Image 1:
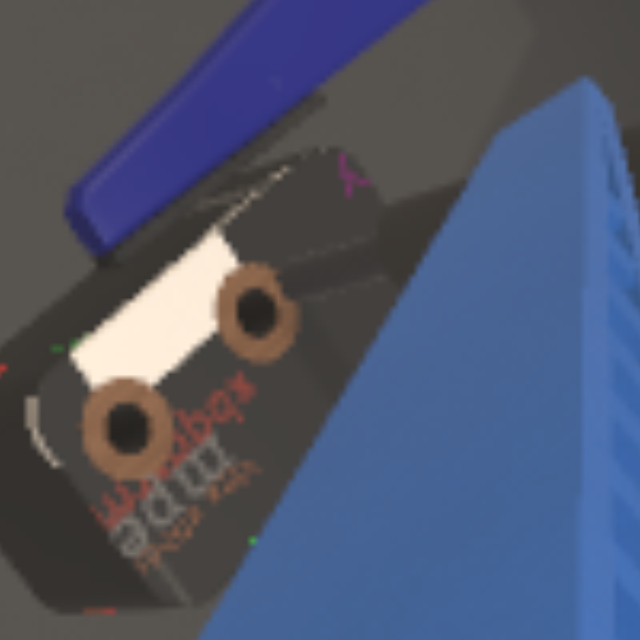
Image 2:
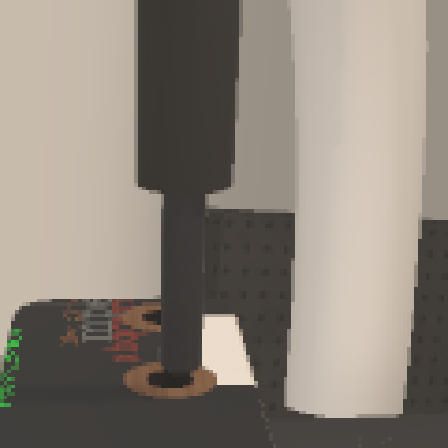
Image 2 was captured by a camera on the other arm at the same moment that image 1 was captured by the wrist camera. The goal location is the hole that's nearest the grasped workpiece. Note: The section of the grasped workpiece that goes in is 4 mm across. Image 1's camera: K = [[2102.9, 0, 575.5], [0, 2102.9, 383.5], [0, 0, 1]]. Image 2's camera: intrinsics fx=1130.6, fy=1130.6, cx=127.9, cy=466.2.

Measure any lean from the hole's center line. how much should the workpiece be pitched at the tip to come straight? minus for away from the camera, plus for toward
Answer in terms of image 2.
+2.0°
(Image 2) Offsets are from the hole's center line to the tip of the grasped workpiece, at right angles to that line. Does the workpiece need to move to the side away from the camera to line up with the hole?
Yes
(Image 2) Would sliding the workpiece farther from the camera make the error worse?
No
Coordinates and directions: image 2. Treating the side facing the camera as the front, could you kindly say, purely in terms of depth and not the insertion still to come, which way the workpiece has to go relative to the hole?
Toward the back
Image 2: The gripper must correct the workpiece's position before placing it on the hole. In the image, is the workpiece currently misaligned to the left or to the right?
To the right
